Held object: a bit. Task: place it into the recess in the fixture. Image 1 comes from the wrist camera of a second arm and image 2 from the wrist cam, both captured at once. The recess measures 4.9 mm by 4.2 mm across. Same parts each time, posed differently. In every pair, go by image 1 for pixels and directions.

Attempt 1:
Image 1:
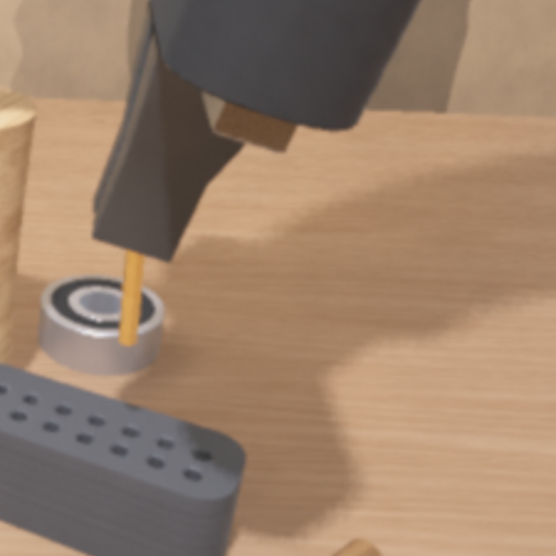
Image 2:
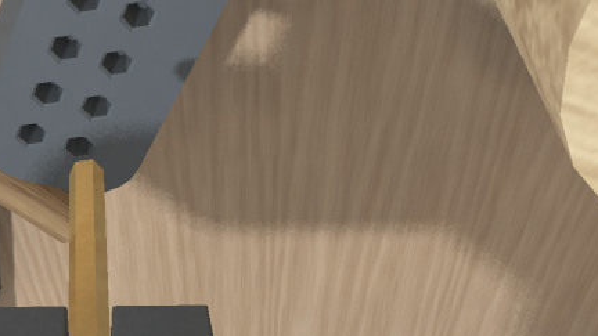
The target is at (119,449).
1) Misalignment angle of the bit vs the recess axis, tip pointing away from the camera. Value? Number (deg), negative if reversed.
0
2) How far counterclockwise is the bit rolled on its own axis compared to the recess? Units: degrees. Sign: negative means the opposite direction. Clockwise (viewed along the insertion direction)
-1

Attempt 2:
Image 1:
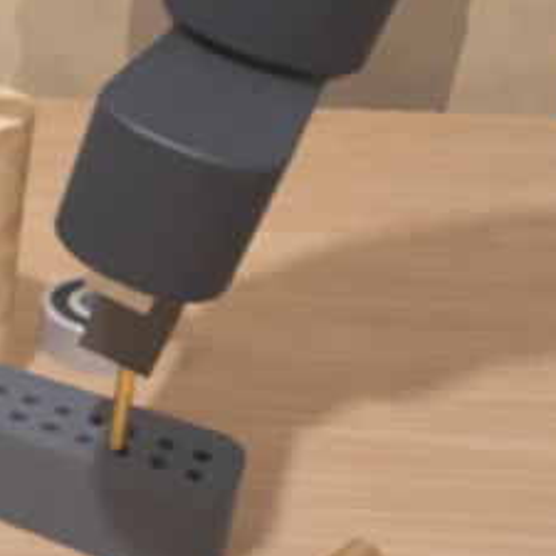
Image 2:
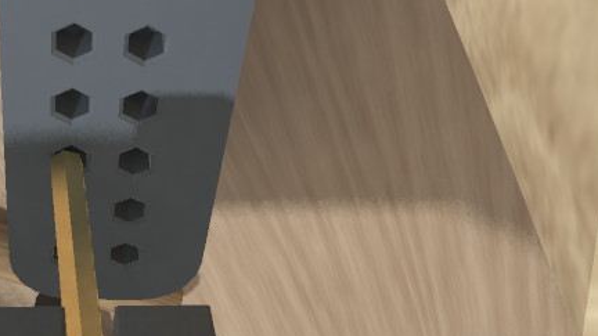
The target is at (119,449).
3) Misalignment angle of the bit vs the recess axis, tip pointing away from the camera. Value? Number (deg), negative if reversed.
-4
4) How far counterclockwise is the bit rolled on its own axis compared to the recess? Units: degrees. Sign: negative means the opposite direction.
11

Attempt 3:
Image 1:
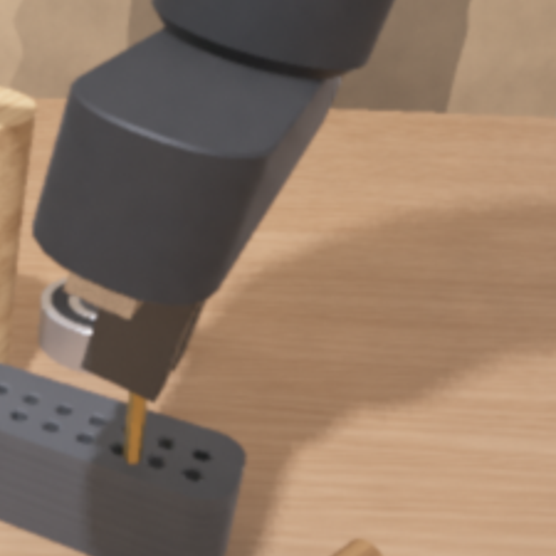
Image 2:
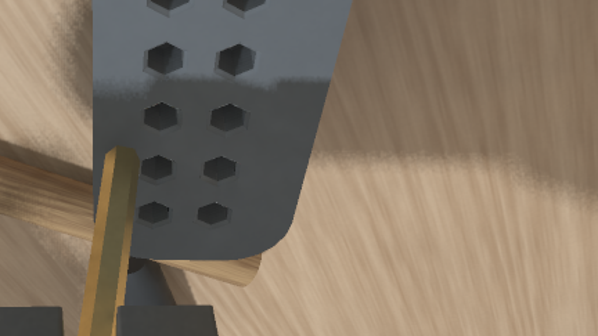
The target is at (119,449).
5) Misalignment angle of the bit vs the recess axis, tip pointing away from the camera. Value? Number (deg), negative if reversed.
5
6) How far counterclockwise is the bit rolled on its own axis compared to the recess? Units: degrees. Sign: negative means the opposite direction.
21

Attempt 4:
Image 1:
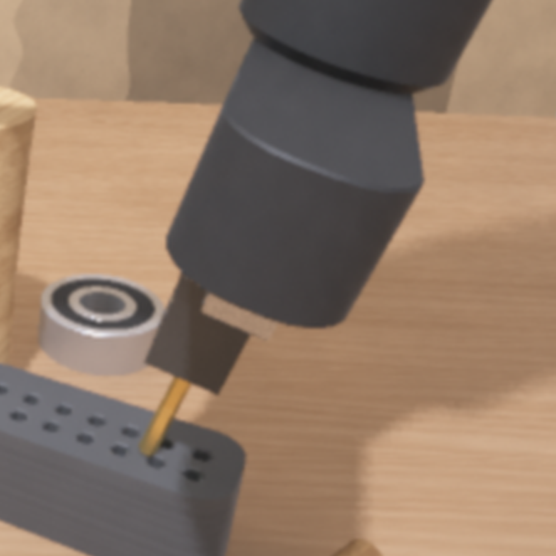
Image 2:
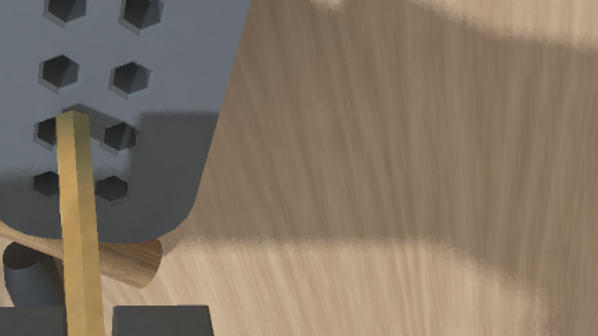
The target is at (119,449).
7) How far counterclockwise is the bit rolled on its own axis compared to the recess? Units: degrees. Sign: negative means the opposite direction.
4
